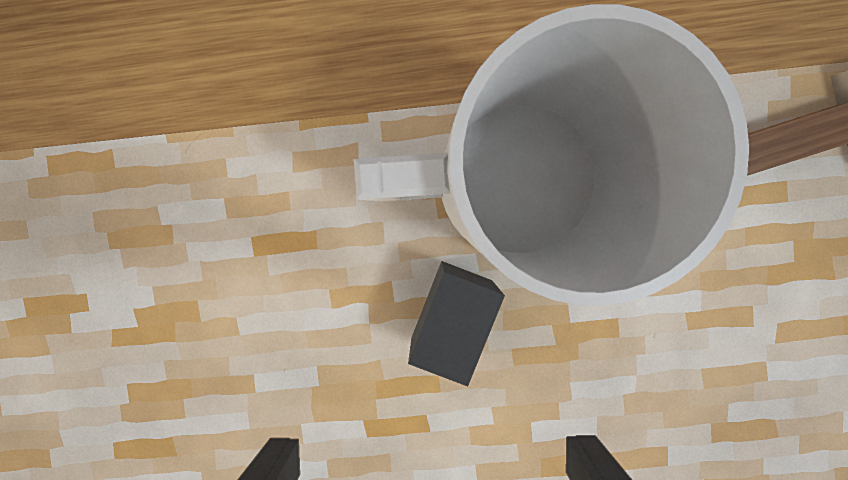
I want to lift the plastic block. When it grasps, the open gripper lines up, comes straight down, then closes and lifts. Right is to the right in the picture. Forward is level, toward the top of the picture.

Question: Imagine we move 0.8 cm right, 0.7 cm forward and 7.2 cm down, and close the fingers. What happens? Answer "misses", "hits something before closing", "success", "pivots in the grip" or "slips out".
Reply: misses

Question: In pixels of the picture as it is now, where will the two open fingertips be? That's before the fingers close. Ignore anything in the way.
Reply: [370, 339] and [530, 337]
